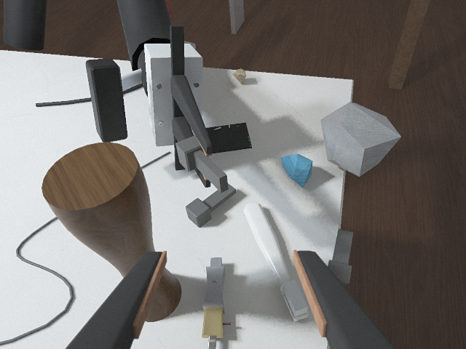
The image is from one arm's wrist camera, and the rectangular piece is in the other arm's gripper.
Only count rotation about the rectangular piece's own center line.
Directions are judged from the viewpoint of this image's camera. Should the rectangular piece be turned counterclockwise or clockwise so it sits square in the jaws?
clockwise
